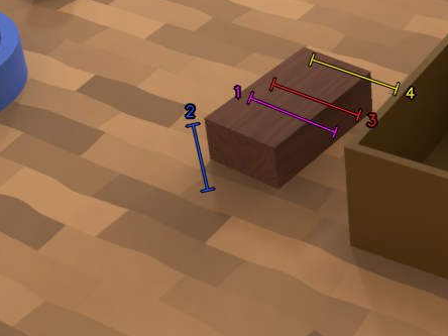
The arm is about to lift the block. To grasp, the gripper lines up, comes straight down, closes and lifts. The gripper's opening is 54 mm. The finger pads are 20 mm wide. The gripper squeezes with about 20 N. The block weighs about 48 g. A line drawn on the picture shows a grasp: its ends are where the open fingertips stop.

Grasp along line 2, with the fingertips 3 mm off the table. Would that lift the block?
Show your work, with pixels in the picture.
Open fingertips: (193, 124) and (207, 190)
Way in: clear.
The fingers overlap it by 21 mm from their tips.
They only catch its edge, so the first finger pushes it aside.
Answer: No
